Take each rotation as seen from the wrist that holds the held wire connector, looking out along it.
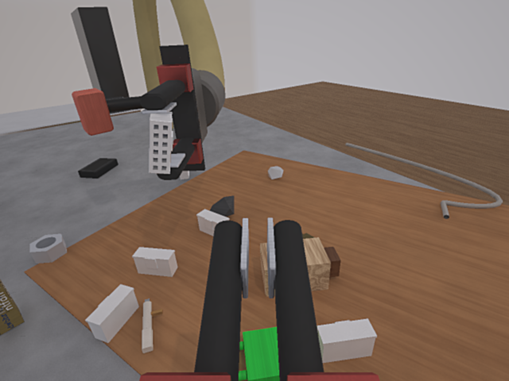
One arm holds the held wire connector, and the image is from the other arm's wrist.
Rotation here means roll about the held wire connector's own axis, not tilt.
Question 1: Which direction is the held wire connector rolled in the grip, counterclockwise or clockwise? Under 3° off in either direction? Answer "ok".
counterclockwise
